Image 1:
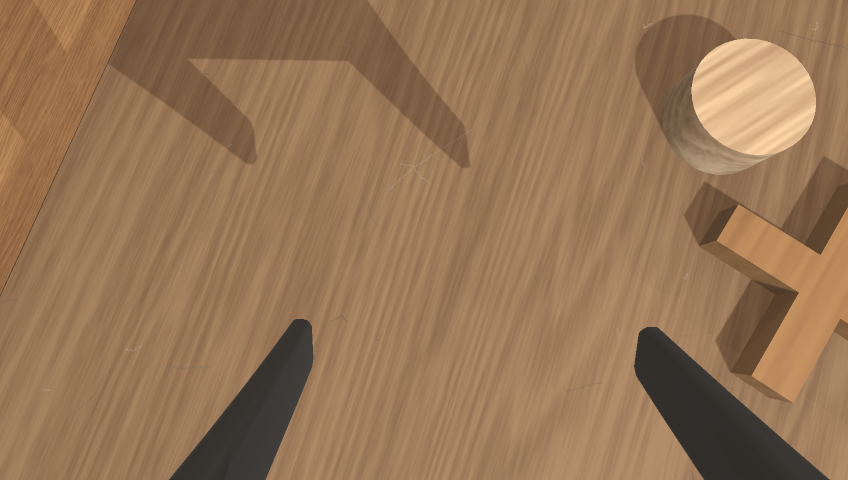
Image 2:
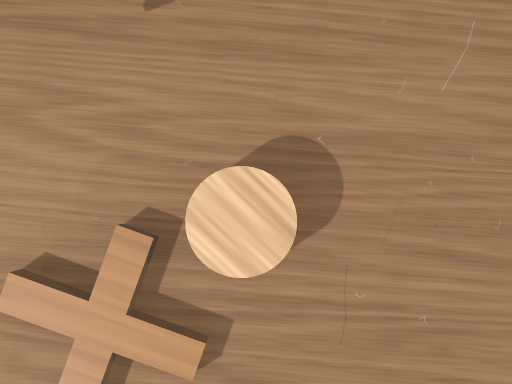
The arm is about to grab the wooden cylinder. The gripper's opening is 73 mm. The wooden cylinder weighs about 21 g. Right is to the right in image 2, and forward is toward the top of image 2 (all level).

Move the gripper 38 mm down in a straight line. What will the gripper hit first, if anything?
Nothing
